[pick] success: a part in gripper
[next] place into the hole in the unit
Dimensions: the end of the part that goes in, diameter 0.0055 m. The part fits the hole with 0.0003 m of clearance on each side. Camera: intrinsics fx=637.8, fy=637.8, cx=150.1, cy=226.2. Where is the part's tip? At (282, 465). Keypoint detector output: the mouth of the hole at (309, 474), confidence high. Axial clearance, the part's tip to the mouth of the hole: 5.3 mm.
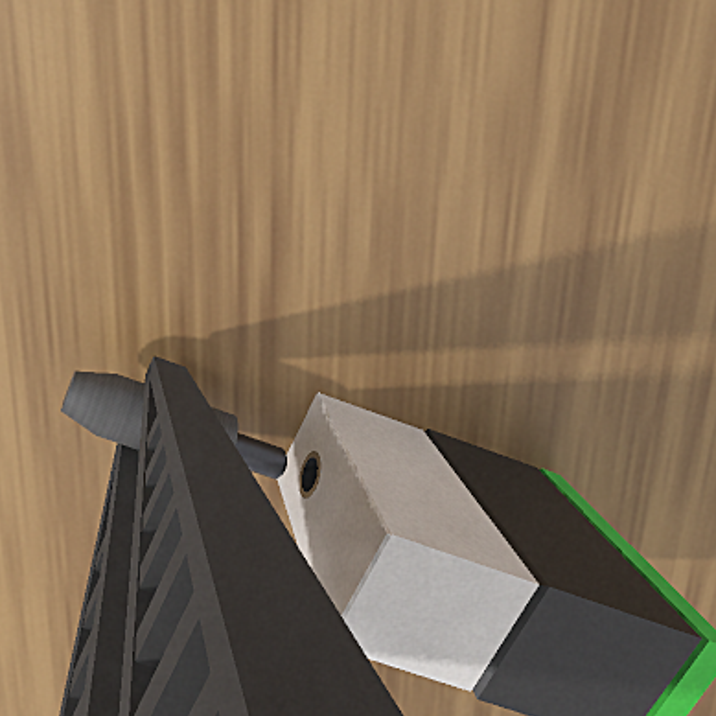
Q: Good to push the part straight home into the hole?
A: Yes. It's lined up and straight, so push it straight in.
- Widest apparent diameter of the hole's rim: 36 px
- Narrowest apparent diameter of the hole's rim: 15 px
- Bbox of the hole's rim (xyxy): [301, 457, 318, 492]
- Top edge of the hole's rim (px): (314, 457)
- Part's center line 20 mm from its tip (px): (177, 428)
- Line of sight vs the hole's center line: 65.5°
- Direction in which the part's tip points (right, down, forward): [0.93, 0.35, 0.09]
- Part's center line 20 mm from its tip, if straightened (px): (177, 428)
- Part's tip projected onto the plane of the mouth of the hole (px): (309, 474)
